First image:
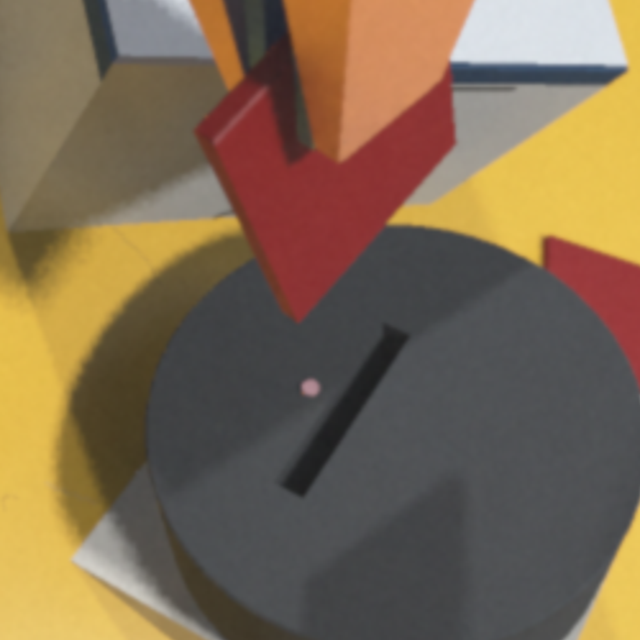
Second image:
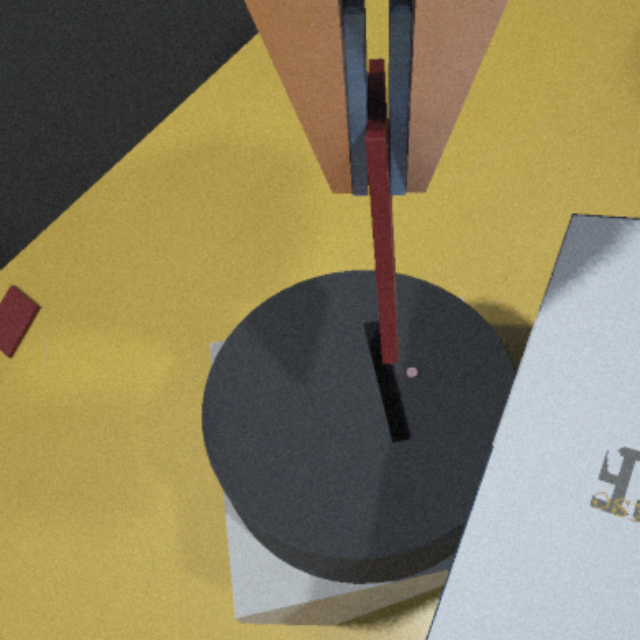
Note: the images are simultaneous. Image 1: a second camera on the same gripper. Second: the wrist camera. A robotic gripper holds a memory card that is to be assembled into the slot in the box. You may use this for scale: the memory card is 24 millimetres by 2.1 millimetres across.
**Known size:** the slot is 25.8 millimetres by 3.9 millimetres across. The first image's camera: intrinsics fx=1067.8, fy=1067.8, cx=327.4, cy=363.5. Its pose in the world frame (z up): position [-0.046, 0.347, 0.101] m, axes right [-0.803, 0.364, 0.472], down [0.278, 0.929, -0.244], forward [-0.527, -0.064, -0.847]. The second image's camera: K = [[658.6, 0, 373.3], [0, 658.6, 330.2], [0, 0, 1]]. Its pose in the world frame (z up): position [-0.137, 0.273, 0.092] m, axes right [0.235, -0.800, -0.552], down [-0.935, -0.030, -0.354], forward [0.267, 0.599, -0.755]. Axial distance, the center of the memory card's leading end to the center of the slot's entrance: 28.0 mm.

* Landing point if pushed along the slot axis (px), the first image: [365, 385]

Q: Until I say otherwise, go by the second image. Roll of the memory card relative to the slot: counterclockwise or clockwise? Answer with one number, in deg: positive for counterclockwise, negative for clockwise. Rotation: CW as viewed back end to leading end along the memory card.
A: -12
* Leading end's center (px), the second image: [389, 307]
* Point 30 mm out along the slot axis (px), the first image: [347, 236]
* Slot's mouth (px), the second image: [387, 377]
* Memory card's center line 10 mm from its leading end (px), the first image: [358, 175]

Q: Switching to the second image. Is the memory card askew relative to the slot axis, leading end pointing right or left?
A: Right
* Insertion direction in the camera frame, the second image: [0.01, 0.55, 0.84]

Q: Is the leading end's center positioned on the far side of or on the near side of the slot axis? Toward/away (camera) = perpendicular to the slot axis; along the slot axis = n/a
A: Near side

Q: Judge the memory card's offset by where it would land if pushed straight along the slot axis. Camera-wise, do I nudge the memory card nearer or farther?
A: farther
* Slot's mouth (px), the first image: [345, 405]

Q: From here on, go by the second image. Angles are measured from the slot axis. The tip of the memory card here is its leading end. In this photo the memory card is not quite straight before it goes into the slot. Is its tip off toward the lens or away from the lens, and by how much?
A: Toward the lens, 16°

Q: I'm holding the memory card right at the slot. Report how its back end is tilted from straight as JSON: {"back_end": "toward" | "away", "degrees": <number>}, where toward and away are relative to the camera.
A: {"back_end": "away", "degrees": 16}
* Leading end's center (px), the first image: [371, 227]
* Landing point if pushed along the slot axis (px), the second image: [388, 395]
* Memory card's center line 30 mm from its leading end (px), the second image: [377, 110]
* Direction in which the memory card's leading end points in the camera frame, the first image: [0.15, 0.35, 0.93]
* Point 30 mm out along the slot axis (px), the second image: [388, 279]
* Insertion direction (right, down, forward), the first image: [0.01, 0.57, 0.82]

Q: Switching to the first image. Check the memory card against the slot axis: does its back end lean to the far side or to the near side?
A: Near side

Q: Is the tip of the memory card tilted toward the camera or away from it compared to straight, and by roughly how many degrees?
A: Away from the camera, 14°

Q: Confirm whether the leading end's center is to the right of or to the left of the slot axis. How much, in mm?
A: Right, 2.3 mm

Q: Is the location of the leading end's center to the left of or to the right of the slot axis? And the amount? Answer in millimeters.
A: Right, 2.3 mm
